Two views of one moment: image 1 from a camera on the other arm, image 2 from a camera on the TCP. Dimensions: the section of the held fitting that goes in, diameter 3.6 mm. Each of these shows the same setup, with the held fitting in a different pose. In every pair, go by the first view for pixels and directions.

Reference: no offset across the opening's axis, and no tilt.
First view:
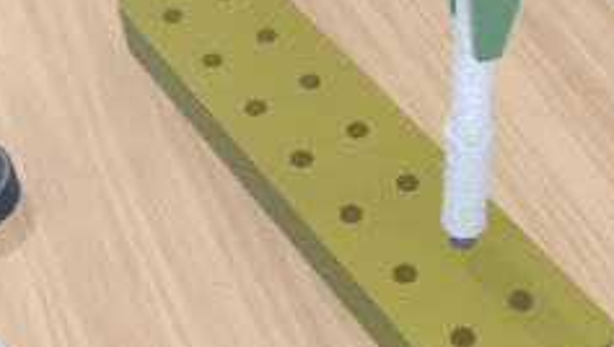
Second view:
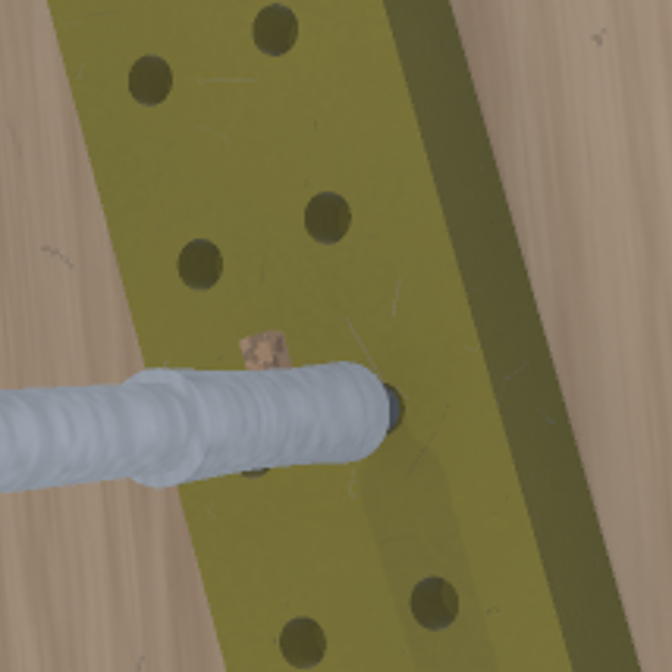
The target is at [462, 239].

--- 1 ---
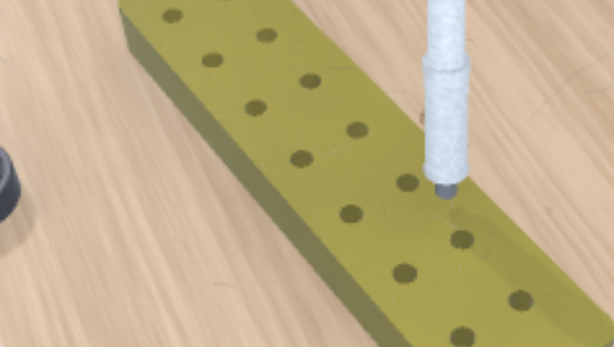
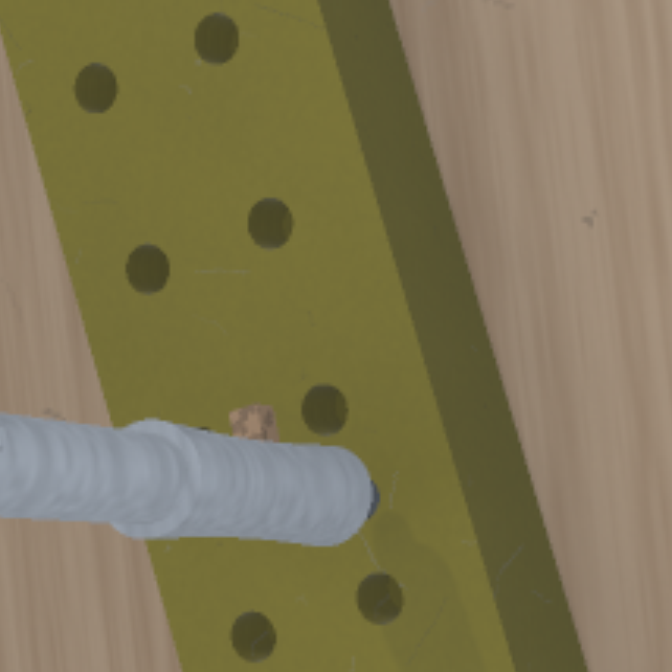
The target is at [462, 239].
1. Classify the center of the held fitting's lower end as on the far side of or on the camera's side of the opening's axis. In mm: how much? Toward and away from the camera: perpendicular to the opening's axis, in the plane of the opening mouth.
7.6 mm to the far side

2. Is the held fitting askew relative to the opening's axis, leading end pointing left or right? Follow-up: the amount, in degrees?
2° right

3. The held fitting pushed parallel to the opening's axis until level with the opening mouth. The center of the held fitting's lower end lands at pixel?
[445, 203]

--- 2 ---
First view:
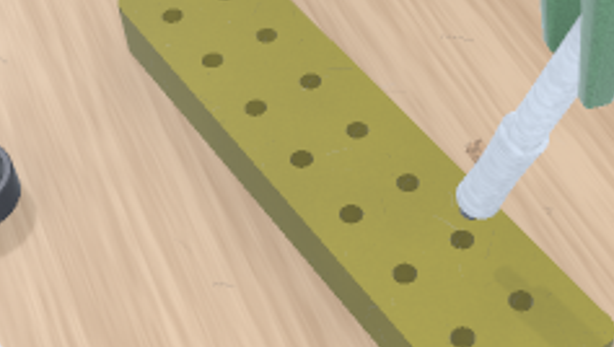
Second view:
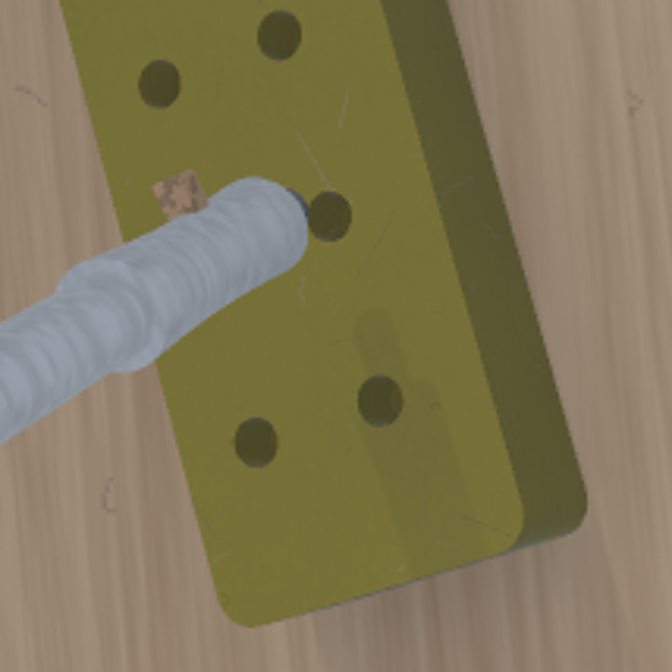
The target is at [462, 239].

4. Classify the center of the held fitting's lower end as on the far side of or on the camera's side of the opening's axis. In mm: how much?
0.4 mm to the far side

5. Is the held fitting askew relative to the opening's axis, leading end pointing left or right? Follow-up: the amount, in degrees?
15° left

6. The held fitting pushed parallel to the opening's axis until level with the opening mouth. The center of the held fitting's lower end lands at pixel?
[467, 237]

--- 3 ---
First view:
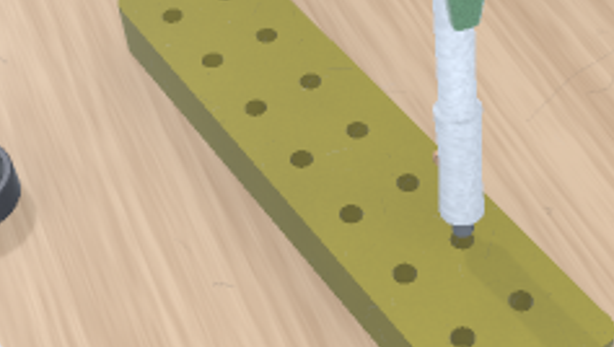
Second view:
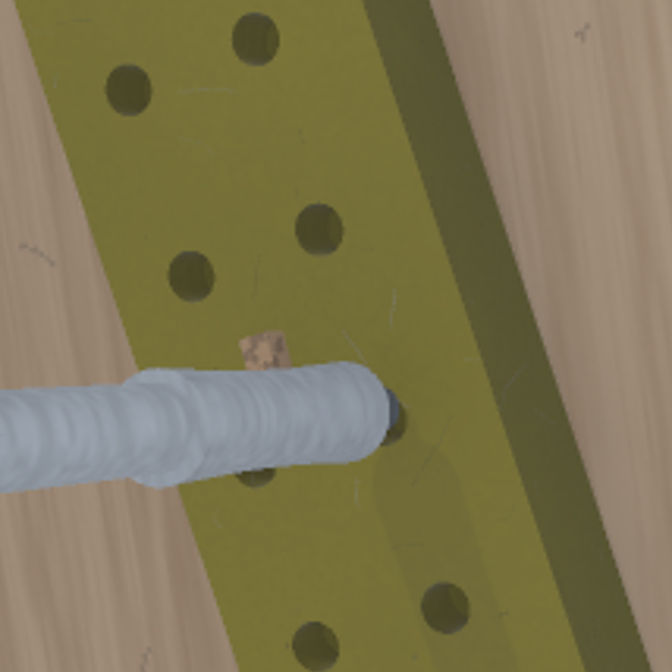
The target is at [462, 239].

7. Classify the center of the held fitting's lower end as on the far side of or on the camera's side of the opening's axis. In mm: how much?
1.1 mm to the far side

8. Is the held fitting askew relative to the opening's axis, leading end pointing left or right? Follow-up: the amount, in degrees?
4° right

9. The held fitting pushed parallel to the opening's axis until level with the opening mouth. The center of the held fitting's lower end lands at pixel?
[462, 234]
